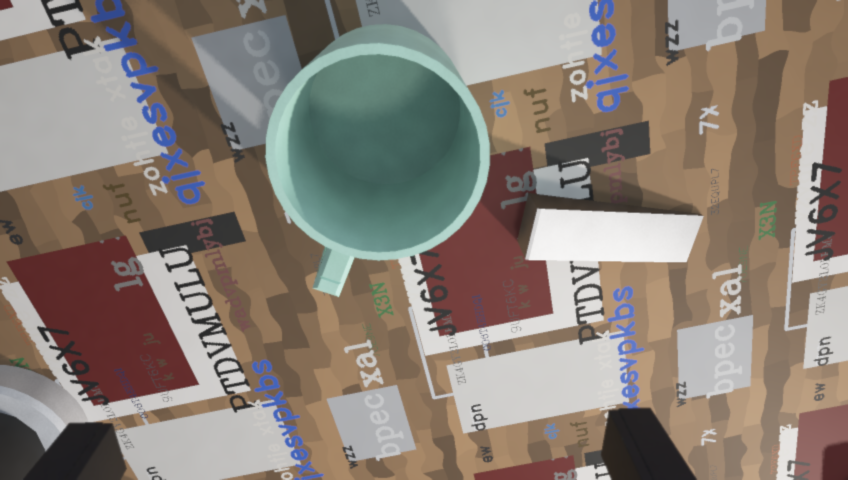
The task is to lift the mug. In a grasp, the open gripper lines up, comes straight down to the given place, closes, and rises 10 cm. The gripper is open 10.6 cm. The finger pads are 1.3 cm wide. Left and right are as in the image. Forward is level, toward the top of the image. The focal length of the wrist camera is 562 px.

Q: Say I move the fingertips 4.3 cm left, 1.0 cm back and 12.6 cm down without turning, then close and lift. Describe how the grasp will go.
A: A finger hits the mug on the way in.

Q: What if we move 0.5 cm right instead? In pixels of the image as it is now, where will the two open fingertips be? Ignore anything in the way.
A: [145, 443] and [627, 429]
